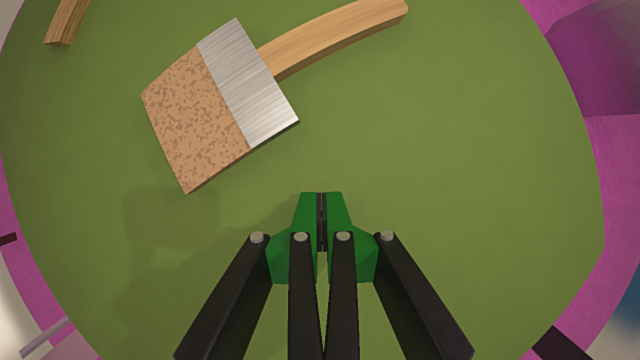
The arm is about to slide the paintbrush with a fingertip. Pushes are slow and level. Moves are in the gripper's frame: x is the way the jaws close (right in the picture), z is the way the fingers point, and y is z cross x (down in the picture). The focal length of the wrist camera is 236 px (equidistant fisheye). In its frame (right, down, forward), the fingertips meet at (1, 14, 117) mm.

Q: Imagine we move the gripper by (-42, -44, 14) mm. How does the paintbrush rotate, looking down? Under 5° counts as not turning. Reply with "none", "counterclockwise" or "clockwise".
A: clockwise

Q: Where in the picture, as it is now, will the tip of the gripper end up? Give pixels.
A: (237, 117)
